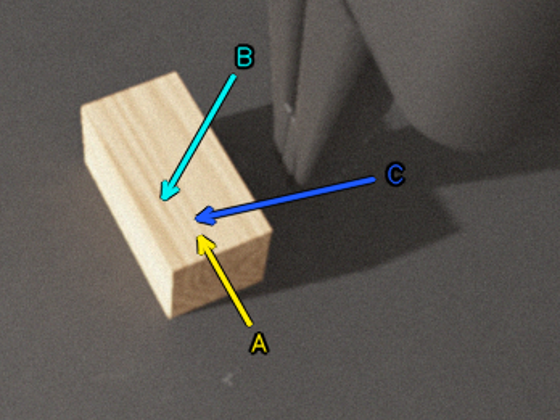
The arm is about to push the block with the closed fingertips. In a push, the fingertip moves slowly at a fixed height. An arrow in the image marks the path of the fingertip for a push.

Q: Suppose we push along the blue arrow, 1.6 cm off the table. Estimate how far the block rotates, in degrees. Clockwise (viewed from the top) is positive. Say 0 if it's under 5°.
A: 24
